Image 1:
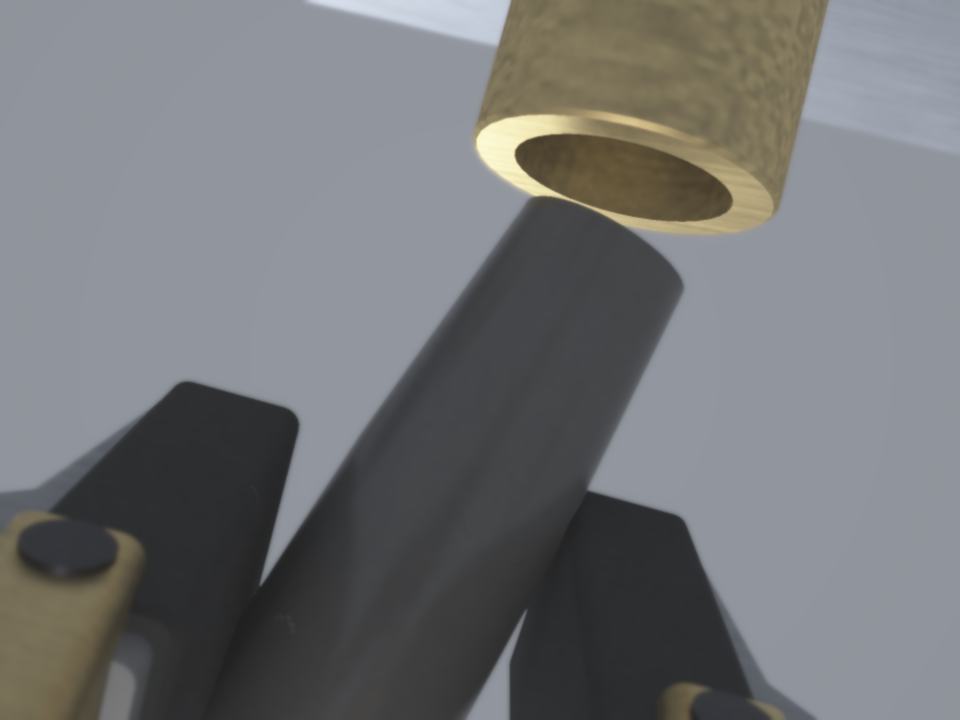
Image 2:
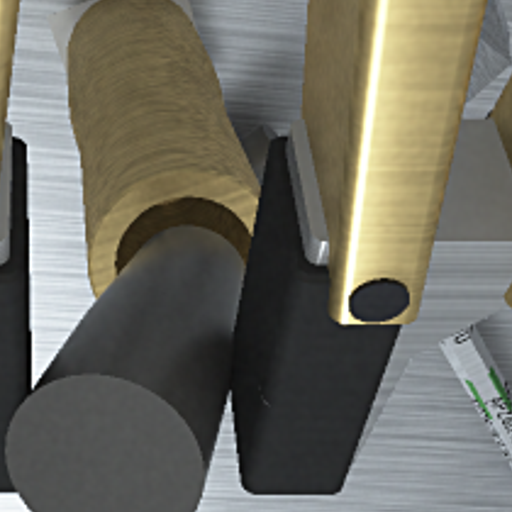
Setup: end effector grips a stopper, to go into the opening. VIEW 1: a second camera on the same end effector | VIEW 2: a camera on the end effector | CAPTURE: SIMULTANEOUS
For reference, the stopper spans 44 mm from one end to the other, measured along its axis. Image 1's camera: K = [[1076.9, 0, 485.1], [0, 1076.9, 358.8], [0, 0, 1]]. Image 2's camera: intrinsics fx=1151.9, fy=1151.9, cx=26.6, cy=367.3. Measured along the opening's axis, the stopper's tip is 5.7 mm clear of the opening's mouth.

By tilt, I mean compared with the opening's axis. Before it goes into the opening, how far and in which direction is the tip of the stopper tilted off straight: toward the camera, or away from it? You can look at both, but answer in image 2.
6.1° away from the camera
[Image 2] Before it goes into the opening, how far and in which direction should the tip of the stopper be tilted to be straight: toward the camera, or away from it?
6.1° toward the camera
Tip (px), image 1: [603, 249]
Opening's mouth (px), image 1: [621, 181]
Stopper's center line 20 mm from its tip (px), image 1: [469, 473]
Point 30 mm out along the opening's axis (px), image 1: [523, 559]
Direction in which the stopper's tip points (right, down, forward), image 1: [0.51, -0.84, 0.17]
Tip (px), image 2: [189, 281]
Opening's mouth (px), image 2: [184, 262]
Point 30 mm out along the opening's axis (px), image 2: [214, 380]
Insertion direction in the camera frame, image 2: [0.02, -0.48, 0.88]
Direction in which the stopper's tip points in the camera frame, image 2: [0.29, -0.43, 0.85]
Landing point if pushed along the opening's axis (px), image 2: [184, 262]
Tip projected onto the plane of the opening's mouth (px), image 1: [621, 180]
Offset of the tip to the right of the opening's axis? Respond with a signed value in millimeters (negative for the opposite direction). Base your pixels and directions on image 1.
-0.1
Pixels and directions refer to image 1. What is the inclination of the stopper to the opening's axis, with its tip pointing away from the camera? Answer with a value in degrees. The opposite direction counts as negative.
+3.9
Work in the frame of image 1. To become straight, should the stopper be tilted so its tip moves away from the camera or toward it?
It should be tilted so its tip moves toward the camera.
